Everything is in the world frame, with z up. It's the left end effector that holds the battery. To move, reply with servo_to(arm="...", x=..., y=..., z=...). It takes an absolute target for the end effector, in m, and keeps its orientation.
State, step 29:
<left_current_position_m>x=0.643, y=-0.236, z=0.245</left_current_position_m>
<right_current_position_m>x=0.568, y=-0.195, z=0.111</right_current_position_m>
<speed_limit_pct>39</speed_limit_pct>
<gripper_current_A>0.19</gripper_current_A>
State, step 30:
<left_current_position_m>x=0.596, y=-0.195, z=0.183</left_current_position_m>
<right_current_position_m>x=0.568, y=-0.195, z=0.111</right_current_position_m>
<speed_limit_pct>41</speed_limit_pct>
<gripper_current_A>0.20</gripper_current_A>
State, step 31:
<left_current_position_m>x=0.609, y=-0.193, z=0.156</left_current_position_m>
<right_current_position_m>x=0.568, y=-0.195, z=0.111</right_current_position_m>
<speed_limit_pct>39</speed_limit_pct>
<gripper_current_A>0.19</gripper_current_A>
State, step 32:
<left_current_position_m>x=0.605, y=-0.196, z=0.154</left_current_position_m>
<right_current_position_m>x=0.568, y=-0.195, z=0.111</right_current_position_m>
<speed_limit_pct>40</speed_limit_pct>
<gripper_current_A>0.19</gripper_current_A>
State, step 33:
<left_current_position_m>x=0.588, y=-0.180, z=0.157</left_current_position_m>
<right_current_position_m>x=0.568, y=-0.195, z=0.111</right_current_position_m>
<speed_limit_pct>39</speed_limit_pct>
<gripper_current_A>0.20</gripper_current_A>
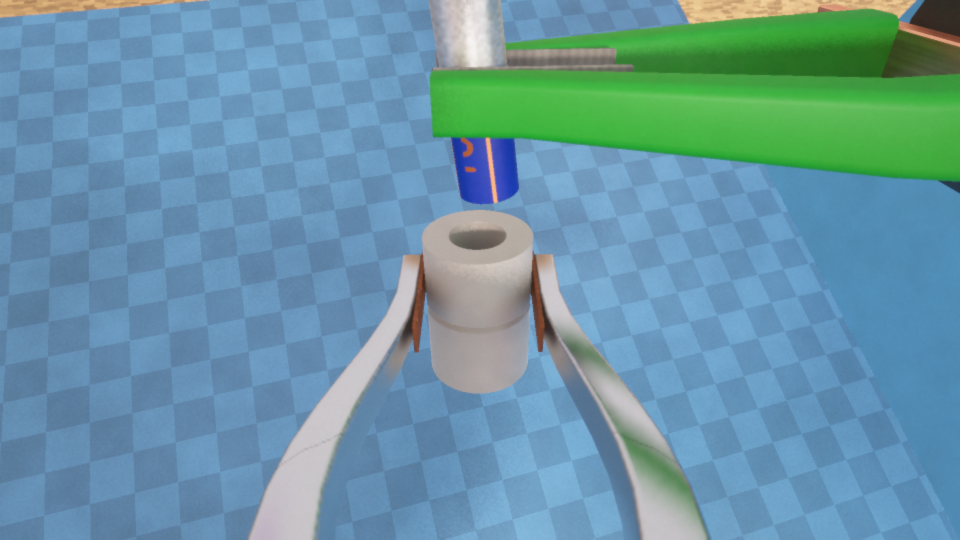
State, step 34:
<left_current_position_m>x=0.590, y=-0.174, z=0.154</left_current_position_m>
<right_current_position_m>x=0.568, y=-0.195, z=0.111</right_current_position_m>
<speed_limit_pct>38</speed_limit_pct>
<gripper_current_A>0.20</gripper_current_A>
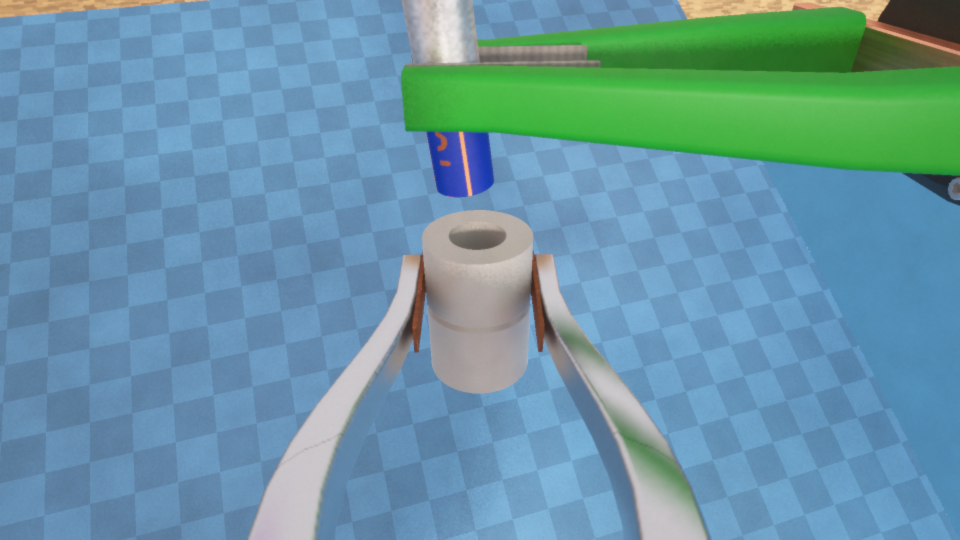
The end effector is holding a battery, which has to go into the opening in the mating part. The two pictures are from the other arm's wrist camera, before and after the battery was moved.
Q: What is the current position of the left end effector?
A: x=0.590, y=-0.174, z=0.154
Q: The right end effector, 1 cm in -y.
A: servo_to(arm="right", x=0.568, y=-0.205, z=0.111)
